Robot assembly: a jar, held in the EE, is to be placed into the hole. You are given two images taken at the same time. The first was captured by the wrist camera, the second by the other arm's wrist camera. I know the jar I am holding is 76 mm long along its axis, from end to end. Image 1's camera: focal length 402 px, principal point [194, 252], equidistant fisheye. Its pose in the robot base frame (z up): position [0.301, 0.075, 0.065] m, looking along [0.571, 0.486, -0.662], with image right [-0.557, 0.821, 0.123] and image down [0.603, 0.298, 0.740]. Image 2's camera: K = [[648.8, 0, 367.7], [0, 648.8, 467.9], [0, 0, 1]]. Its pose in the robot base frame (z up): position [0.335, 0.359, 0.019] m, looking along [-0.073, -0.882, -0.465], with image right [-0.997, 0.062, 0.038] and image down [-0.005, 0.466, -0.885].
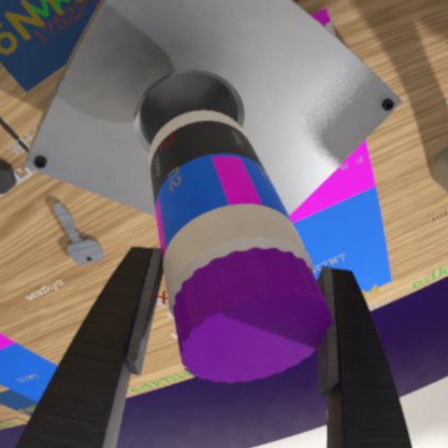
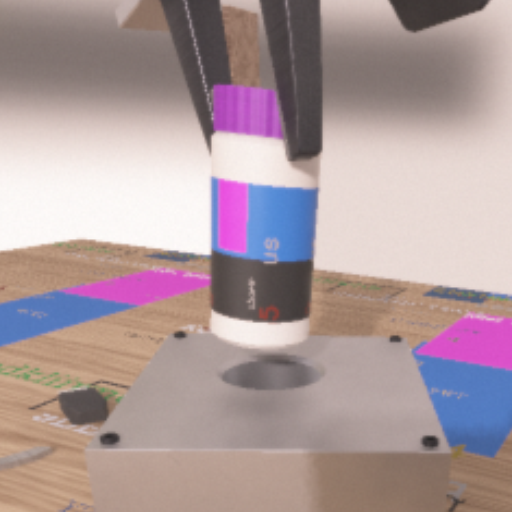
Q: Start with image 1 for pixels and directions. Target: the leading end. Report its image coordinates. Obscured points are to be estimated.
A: [198, 153]

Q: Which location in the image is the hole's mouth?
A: [189, 120]

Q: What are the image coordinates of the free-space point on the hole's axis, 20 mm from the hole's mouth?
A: [197, 151]

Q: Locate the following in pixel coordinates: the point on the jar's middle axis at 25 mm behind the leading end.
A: [212, 196]

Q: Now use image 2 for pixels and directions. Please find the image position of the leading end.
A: [260, 336]

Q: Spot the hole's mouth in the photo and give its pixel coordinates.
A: [271, 370]

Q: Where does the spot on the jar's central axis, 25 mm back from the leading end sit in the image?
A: [262, 264]

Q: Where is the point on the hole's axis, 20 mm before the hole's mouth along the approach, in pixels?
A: [270, 317]

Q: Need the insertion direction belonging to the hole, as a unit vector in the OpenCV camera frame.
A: [-0.04, 0.88, 0.46]

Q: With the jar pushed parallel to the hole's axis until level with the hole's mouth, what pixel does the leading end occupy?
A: [261, 374]

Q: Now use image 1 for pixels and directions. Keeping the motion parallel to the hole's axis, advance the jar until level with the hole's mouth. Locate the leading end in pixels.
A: [193, 132]

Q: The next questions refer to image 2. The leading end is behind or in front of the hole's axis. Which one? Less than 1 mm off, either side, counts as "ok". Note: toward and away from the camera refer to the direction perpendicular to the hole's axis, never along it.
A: in front

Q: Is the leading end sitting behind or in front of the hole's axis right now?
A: in front

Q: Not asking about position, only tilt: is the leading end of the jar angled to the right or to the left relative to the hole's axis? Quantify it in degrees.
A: 4.2 deg left

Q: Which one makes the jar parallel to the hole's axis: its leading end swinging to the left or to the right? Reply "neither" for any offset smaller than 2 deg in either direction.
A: right

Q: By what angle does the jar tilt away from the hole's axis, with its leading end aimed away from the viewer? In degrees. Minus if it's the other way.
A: -0.3

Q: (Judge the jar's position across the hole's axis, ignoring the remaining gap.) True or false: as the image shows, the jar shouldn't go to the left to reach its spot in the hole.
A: True
